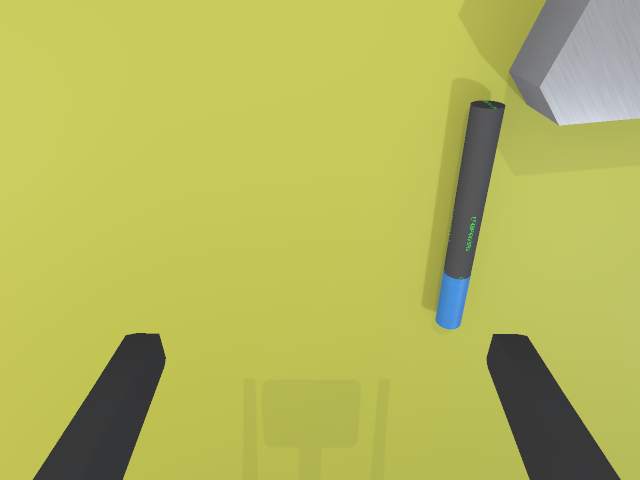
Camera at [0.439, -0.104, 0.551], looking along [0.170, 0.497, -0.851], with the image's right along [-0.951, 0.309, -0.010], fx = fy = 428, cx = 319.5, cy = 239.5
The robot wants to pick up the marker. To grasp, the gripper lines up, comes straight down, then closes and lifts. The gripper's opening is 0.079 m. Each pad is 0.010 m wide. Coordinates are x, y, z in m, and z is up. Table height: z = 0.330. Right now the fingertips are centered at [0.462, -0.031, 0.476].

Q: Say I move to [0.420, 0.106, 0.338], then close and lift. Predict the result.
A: It's held firmly, and lifts cleanly.

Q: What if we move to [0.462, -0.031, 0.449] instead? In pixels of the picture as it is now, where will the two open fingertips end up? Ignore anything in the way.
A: [192, 278] and [459, 278]

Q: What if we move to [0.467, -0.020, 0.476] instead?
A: [165, 378] and [474, 379]
